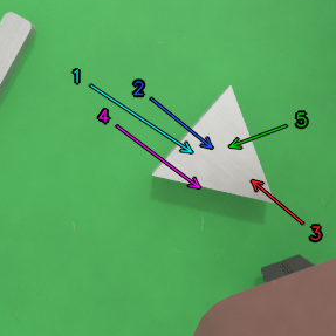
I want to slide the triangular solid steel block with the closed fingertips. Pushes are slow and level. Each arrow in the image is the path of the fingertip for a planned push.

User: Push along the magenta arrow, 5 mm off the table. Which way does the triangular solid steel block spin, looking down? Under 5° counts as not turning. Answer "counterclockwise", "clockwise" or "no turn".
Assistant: counterclockwise
